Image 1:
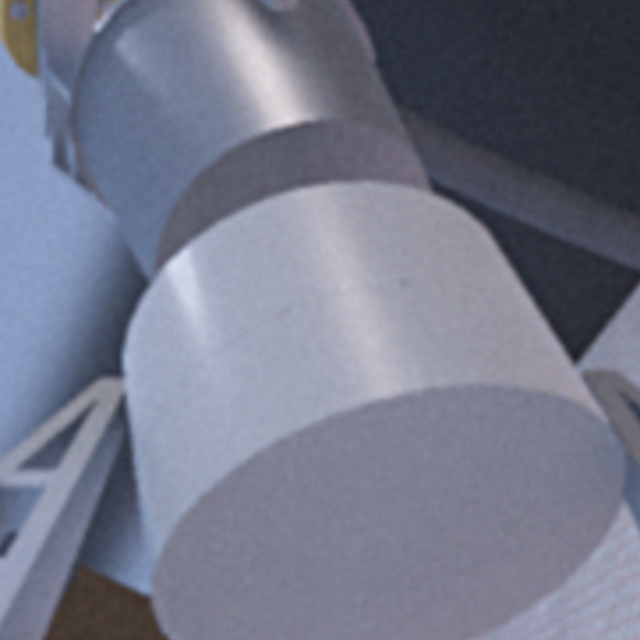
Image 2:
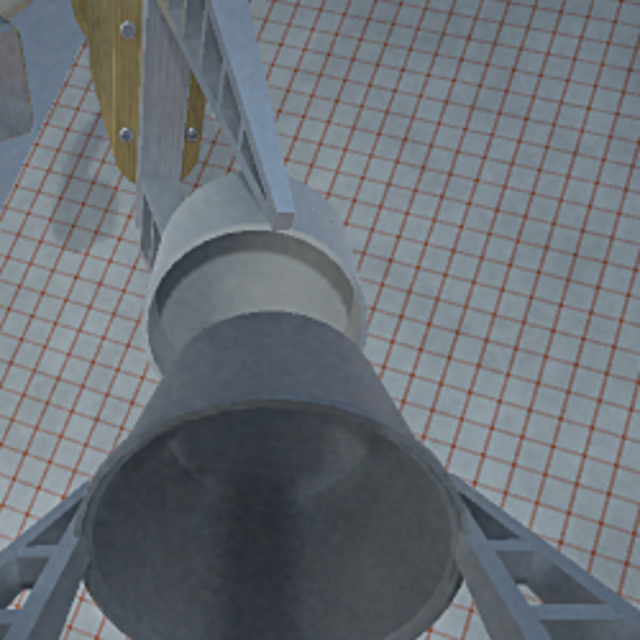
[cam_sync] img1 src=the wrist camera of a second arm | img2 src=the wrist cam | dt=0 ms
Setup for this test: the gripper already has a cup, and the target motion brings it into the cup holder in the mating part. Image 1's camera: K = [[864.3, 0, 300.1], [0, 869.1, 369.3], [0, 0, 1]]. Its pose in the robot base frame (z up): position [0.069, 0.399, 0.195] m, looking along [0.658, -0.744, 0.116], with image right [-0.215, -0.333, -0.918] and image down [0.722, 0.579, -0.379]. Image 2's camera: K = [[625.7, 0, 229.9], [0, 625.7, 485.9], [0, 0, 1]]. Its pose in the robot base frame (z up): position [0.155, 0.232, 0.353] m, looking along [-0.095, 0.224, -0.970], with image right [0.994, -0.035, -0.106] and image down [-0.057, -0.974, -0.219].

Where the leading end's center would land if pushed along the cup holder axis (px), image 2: (266, 348)
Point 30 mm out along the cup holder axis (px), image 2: (253, 409)
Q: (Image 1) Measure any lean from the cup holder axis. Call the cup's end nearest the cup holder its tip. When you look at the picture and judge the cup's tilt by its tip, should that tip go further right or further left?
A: The tip should go further left.
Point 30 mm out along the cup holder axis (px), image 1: (280, 231)
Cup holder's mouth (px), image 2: (253, 337)
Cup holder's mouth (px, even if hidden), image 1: (323, 353)
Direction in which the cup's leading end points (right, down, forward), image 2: [0.05, -0.62, 0.78]
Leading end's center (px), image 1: (299, 252)
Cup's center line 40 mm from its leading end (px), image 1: (236, 130)
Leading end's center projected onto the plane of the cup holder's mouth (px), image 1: (342, 368)
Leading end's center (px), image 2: (268, 417)
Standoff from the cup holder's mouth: 28.5 mm
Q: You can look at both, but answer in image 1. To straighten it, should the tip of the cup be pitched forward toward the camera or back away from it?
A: The tip should be pitched forward toward the camera.
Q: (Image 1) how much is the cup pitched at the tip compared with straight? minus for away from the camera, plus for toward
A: -3°
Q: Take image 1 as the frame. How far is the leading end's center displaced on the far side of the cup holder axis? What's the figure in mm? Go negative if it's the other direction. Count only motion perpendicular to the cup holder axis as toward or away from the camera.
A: 4.4
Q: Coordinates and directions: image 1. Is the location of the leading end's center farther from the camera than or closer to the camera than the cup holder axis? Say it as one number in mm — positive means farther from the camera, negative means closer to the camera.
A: 4.4
